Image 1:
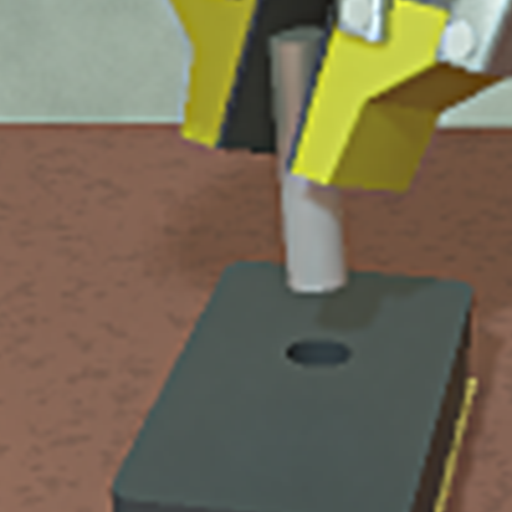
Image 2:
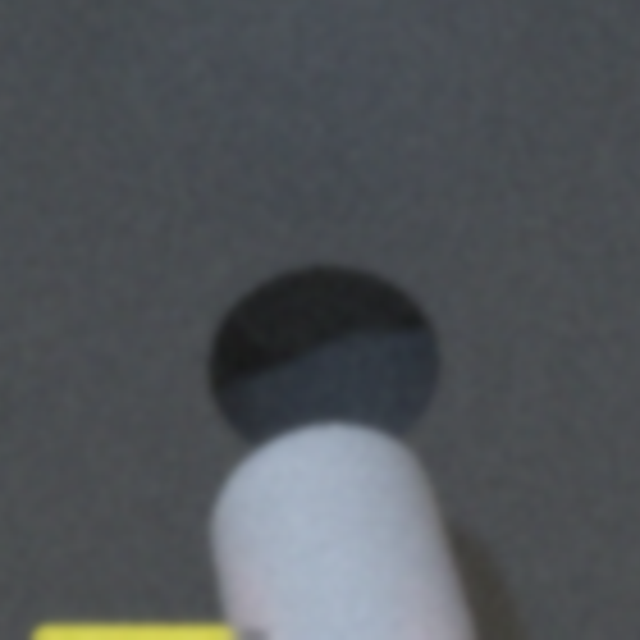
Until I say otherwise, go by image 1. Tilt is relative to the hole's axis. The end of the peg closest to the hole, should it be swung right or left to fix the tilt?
It should be swung left.

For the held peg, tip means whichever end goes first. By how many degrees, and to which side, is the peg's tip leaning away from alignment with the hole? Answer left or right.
6 degrees, right

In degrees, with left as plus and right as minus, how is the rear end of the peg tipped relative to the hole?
+6°

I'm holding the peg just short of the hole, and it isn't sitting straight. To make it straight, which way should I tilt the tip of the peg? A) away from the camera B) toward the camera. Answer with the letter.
A

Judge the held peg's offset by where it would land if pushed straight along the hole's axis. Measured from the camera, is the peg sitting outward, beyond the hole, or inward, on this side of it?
Inward

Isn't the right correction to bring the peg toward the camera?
No
